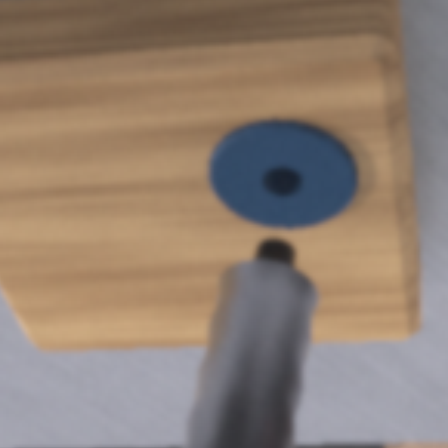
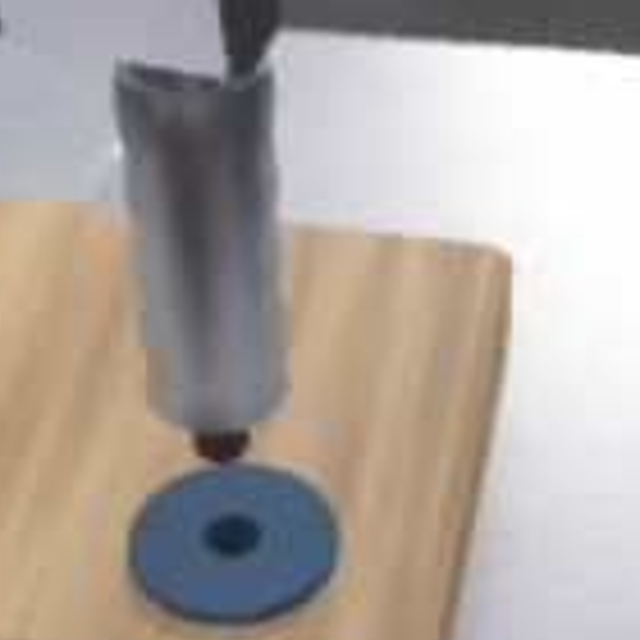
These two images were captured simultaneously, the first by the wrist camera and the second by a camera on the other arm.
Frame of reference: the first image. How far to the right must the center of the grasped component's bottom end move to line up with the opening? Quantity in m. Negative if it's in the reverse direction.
0.000

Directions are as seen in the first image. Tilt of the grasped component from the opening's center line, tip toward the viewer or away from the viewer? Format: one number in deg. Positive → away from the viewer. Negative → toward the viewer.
-1
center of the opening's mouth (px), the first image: (282, 182)
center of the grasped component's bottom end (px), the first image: (276, 250)
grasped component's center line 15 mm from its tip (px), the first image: (254, 360)
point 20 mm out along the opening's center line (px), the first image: (270, 318)
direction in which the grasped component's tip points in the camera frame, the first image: [0.14, -0.82, 0.56]
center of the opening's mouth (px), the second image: (232, 535)
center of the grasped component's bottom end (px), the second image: (221, 445)
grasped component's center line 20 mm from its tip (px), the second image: (204, 231)
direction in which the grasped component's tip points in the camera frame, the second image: [0.01, 0.69, 0.73]
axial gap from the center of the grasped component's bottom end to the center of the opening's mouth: 0.011 m
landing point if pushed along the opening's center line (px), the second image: (232, 535)
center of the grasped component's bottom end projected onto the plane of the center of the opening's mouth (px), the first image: (282, 182)

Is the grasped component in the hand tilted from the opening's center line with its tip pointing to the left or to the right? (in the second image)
left
